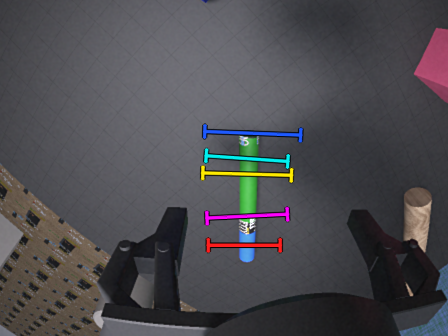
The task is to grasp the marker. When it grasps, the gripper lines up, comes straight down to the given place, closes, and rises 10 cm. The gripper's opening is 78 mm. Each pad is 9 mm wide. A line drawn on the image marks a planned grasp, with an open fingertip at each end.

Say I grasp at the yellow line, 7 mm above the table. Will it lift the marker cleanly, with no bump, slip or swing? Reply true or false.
true
